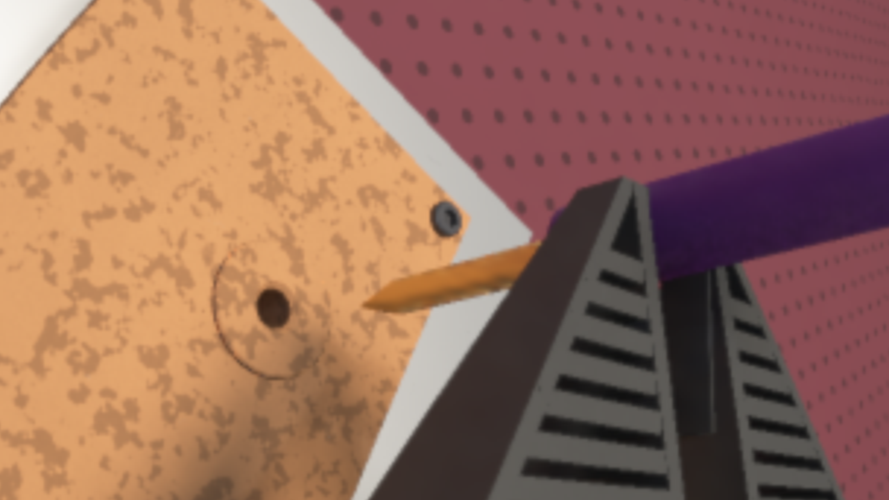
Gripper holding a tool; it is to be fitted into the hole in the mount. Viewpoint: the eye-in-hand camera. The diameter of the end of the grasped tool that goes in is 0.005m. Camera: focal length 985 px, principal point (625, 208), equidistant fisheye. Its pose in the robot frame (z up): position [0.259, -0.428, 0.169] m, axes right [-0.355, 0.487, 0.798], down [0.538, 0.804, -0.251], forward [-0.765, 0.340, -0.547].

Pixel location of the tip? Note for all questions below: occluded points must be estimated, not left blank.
(363, 306)
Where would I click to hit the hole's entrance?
(276, 307)
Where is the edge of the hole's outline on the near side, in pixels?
(260, 312)
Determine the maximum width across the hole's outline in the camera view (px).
43 px
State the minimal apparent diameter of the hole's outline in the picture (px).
34 px
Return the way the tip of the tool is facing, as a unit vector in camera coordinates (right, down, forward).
[-0.83, 0.23, 0.50]
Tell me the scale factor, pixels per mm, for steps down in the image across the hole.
6.6
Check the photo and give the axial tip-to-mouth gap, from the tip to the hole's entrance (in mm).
13.9 mm
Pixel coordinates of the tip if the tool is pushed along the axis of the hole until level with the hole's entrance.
(308, 322)
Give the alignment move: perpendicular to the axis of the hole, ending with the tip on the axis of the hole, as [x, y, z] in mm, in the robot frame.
[3.0, -5.4, 0.0]
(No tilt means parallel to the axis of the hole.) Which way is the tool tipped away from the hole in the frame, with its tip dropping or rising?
rising
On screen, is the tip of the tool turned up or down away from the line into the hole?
up
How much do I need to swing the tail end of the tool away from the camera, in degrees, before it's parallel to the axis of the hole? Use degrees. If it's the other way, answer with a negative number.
-2.9
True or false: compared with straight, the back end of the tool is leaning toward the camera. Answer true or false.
false
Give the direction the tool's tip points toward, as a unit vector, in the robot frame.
[0.03, -0.05, -1.00]
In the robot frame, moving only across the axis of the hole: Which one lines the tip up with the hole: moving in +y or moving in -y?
-y
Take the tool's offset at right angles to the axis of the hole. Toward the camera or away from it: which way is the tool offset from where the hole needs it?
Away
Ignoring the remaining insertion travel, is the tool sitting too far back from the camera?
Yes.
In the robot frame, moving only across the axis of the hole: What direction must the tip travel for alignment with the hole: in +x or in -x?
+x
